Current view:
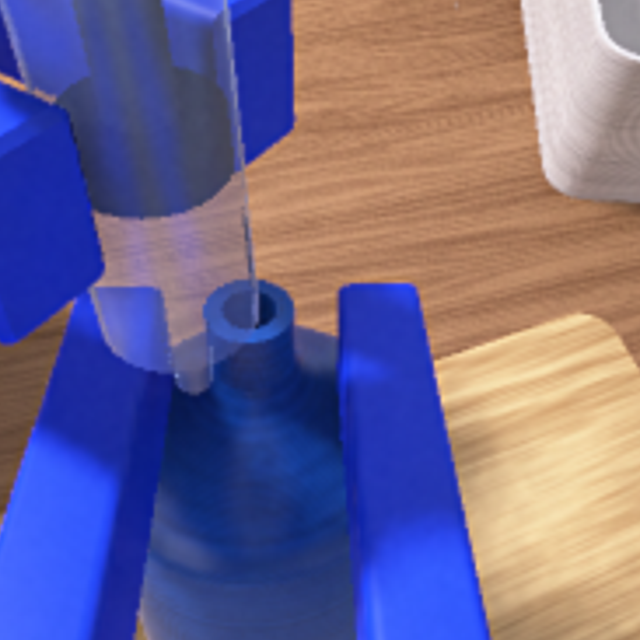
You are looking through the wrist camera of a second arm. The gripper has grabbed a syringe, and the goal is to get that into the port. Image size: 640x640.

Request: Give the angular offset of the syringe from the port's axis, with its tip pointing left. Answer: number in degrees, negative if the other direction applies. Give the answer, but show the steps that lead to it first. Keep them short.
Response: Tip at (195, 379)
30 mm back along its center line: (155, 187)
If it were straight, that would be at (163, 181)
The difference has a component of 8.2 px left
At about 10.6 px/mm, that's 8.2 / 10.6 = 0.8 mm
Its back end leans asin(0.8 / 30) = 2° that way, so its tip points right
Answer: -2
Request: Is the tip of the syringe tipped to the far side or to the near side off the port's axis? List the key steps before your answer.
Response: If it were straight, the syringe would be seen about 41° from end-on
It's seen about 40° from end-on
Its back end leans 41 - 40 = 1° to the near side, so its tip points to the far side
Answer: far side
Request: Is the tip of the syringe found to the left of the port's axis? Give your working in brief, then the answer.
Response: Tip at (195, 379), port at (249, 309)
Gap along the axis ≈ 2.9 mm
Pushed straight in, it lands at (197, 394)
Its miss has a component of 60.8 px left
Scale that way ≈ 7.71 px/mm
Offset = 60.8 / 7.71 = 7.9 mm
Answer: yes
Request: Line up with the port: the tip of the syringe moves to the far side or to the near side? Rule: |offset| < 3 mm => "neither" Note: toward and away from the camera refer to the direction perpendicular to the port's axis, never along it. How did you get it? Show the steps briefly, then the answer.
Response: Tip at (195, 379), port at (249, 309)
Gap along the axis ≈ 2.9 mm
Pushed straight in, it lands at (197, 394)
Its miss has a component of 78.2 px to the near side
Scale that way ≈ 5.53 px/mm
Offset = 78.2 / 5.53 = 14.1 mm
Answer: far side
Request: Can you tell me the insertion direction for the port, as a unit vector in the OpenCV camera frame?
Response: [-0.08, 0.69, 0.72]
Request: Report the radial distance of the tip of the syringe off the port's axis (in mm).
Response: 16.2 mm
